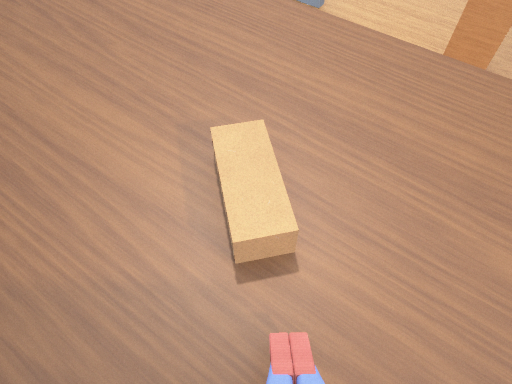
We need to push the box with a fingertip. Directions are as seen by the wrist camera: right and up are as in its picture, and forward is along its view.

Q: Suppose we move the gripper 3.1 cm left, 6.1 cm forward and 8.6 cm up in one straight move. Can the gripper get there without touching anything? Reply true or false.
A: false

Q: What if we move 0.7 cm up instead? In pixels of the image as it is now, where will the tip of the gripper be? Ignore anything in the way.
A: (288, 321)

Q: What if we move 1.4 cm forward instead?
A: (285, 326)
